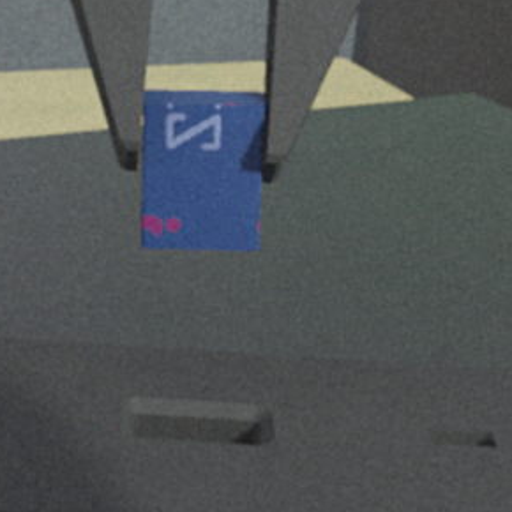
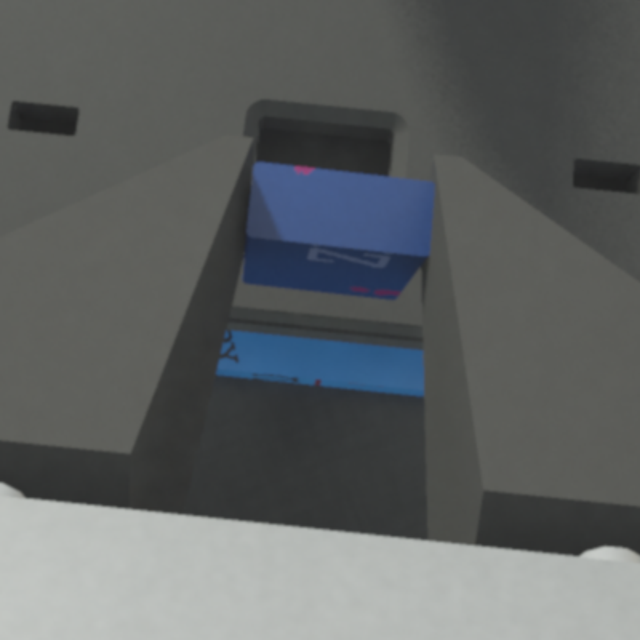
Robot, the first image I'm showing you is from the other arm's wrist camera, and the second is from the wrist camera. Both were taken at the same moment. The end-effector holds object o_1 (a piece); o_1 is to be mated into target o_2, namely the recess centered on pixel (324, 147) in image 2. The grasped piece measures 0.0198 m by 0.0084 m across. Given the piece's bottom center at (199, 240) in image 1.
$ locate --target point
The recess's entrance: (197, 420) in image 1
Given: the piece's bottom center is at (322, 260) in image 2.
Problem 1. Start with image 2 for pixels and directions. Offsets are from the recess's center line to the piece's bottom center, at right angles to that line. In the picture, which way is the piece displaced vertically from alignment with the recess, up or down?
Down

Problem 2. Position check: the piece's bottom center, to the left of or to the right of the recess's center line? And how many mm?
1 mm left

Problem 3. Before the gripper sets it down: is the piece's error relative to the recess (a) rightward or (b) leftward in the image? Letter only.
b

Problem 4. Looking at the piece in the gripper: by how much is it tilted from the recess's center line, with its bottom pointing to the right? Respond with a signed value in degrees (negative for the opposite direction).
-2
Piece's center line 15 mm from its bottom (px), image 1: (201, 157)
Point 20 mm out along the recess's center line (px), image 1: (205, 308)
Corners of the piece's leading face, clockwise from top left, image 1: (142, 230), (256, 232), (258, 251), (140, 248)
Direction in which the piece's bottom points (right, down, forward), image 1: [0.00, 0.94, 0.33]
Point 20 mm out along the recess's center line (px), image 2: (331, 101)
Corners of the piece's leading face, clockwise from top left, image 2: (249, 219), (402, 237), (397, 300), (241, 283)
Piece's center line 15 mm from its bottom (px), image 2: (333, 232)
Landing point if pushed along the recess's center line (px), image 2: (316, 294)
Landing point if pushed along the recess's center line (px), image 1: (191, 357)
